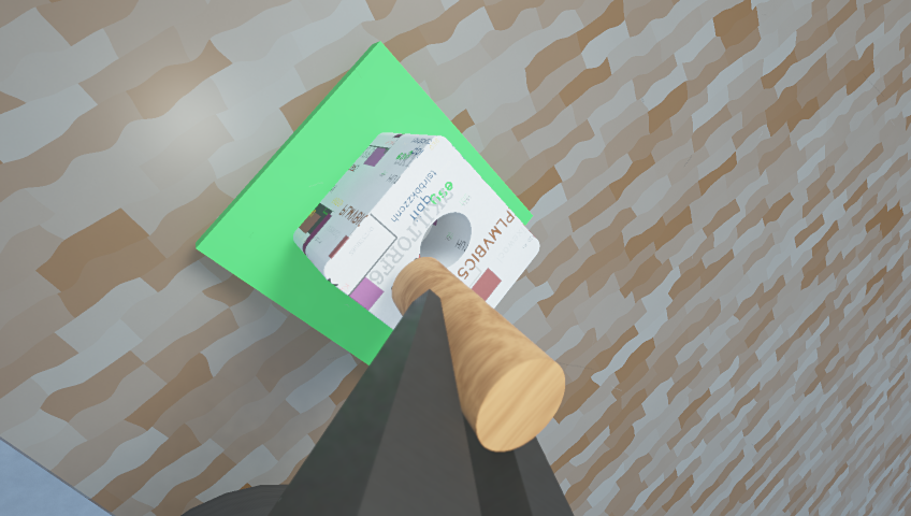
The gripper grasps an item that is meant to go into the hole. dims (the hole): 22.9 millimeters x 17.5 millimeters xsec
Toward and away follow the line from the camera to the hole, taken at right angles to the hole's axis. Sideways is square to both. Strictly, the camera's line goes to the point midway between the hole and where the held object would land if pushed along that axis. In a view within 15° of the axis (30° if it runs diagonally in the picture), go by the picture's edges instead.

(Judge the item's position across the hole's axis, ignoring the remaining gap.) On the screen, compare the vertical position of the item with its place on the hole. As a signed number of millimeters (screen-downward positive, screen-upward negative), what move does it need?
-17.4 mm

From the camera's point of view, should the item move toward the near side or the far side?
Toward the far side.

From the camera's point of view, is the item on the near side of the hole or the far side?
The near side.

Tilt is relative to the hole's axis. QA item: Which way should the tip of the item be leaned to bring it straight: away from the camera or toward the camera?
The tip should be leaned 8° toward the camera.

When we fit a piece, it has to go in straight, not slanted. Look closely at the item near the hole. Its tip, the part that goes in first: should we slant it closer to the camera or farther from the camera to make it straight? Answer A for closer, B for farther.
A

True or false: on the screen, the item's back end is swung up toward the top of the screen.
False

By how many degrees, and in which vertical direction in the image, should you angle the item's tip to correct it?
4° down

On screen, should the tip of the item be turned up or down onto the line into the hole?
down
